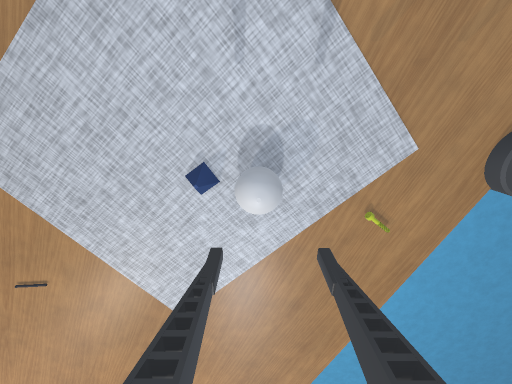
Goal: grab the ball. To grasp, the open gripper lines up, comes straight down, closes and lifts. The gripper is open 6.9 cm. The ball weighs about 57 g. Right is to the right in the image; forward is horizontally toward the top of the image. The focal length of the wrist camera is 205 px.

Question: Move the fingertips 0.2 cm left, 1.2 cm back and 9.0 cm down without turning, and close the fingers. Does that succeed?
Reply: No.

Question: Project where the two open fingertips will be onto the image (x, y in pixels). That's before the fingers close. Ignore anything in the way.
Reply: (233, 212) and (293, 212)

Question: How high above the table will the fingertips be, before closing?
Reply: 4.0 cm
